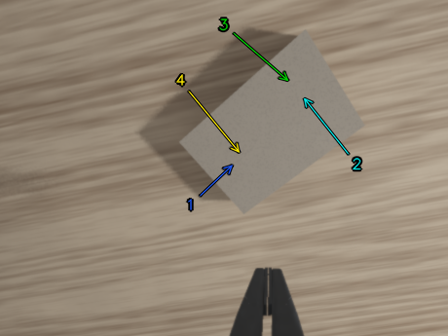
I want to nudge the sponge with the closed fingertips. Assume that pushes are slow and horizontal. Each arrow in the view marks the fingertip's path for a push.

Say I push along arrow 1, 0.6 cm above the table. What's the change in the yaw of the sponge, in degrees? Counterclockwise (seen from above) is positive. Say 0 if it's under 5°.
0
